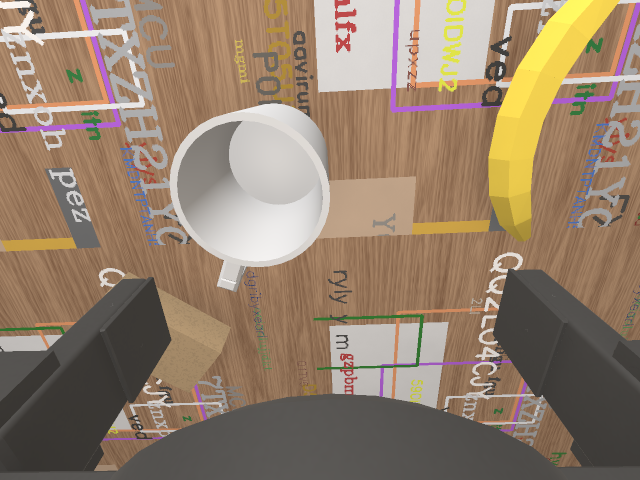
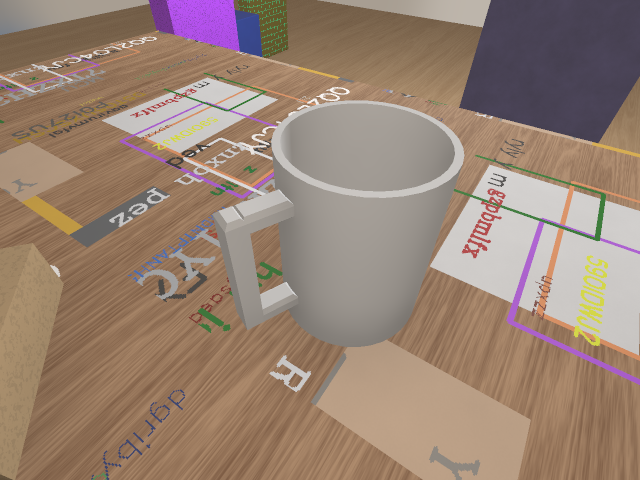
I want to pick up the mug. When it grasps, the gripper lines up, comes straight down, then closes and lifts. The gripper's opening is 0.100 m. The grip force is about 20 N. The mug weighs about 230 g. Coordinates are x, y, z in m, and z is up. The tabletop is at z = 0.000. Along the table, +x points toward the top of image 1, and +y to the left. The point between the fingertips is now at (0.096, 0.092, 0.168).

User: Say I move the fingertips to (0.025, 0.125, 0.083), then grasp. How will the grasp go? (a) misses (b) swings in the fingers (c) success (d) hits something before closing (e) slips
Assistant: a

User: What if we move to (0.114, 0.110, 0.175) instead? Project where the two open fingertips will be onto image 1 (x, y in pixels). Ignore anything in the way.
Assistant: (68, 268) and (460, 259)

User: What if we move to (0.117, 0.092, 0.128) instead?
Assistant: (198, 201) and (461, 194)

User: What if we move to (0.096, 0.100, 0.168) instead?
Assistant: (138, 309) and (473, 302)

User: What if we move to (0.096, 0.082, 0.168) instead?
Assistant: (196, 309) and (533, 302)
